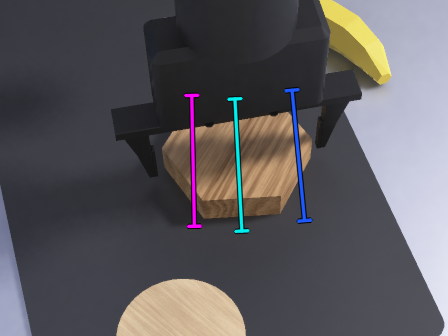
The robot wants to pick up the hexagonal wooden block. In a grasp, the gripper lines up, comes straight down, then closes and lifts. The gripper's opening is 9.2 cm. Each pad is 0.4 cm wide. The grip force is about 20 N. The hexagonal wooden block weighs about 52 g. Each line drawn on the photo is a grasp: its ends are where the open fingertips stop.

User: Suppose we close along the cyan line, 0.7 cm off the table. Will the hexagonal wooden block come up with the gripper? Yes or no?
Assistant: Yes
